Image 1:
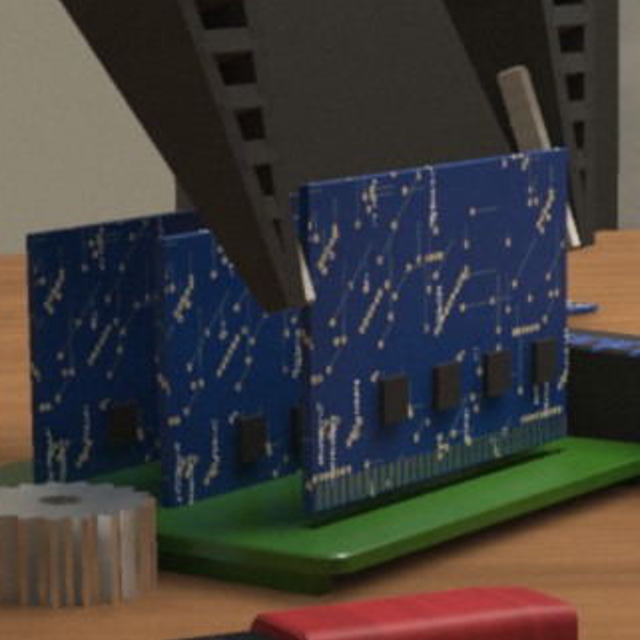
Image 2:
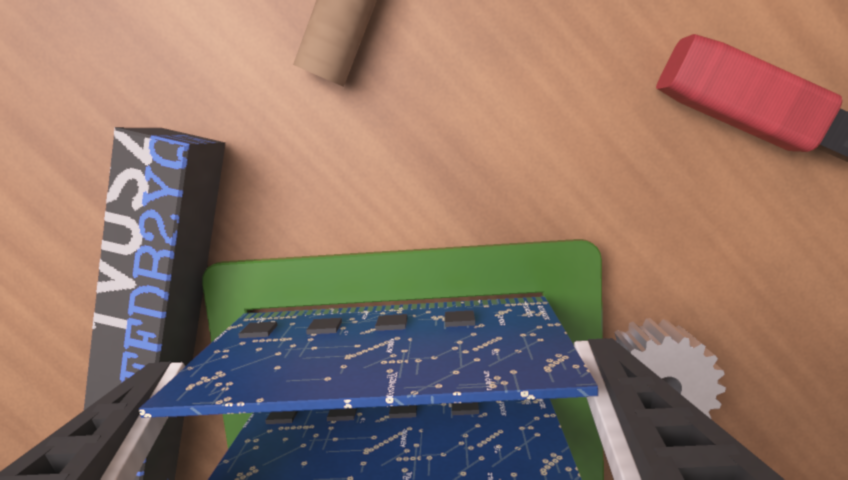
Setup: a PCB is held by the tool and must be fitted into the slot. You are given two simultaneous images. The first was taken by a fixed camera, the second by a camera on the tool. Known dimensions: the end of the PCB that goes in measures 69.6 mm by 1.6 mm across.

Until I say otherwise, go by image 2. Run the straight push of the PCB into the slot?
Yes. It's lined up and straight, so guide it straight in.
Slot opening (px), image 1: (443, 485)
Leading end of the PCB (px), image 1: (442, 473)
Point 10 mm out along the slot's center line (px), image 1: (442, 418)
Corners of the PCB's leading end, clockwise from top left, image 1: (308, 511), (552, 438), (562, 439), (318, 512)
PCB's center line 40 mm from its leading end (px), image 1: (441, 199)
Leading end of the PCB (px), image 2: (392, 308)
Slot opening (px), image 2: (393, 305)
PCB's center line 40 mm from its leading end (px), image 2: (368, 387)
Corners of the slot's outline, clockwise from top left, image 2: (250, 309), (538, 293), (539, 301), (251, 317)
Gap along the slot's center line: 1.9 mm
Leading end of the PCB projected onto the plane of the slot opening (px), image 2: (393, 305)
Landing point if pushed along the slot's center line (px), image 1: (442, 485)

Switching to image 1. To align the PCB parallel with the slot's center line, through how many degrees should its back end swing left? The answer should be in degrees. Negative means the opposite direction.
0

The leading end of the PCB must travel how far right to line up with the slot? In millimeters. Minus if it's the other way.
0.0
